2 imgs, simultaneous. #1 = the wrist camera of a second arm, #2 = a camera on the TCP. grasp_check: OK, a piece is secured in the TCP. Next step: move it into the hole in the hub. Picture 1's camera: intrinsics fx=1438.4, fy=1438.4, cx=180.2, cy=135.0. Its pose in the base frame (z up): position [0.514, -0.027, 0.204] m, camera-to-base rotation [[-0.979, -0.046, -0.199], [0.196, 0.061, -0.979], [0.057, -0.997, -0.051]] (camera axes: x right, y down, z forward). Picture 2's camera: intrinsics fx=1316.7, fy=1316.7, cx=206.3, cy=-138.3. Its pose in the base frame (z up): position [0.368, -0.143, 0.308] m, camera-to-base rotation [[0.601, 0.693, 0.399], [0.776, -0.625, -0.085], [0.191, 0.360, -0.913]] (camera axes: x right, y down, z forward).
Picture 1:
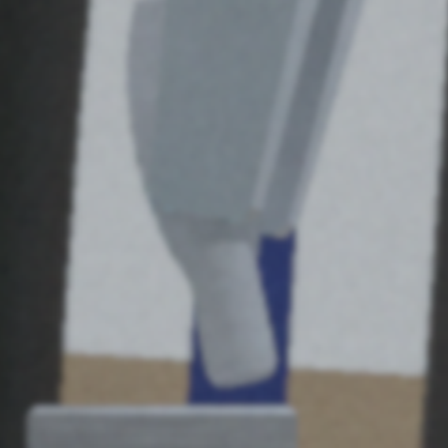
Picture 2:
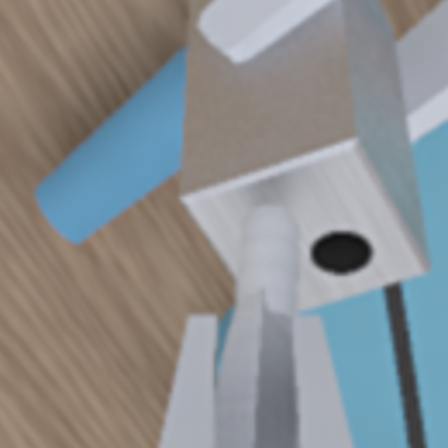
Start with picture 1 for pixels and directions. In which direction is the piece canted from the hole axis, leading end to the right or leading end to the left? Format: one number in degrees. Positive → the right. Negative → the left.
11
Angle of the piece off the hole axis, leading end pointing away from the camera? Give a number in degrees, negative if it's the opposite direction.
-9
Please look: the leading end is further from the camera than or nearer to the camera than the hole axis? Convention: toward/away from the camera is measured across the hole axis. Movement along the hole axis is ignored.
further
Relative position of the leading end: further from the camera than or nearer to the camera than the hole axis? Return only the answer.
further
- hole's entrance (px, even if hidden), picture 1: [122, 408]
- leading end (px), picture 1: [244, 377]
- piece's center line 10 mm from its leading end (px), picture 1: [226, 292]
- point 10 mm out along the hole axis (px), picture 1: [123, 315]
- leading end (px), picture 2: [270, 218]
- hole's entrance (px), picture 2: [341, 253]
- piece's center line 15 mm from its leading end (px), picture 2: [265, 327]
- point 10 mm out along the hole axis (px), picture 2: [346, 311]
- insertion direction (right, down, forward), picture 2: [0.02, -0.51, 0.86]
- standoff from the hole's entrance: 3.5 mm
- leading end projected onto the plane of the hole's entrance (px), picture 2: [270, 199]
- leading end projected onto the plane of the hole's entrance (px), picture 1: [244, 410]
